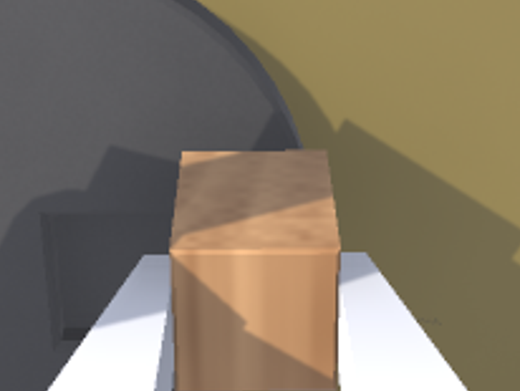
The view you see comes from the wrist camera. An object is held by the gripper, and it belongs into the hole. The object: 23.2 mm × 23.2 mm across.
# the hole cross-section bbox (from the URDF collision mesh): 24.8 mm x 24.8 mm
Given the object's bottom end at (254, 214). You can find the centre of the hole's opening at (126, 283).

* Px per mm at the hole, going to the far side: 5.1

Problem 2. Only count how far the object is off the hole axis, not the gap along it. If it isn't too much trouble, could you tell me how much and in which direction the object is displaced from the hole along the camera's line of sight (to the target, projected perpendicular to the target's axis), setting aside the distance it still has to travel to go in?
15.5 mm toward the camera

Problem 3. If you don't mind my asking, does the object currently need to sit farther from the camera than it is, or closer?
farther

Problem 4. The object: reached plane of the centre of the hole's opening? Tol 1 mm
Yes
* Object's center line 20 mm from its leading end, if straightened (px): (255, 272)
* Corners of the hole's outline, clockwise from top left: (48, 218), (197, 217), (201, 344), (59, 345)
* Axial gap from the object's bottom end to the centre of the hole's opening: 0.2 mm

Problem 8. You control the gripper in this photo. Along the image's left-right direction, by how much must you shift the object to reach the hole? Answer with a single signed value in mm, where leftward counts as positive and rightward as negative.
+20.3 mm
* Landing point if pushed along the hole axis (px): (254, 213)
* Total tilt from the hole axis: 0 degrees
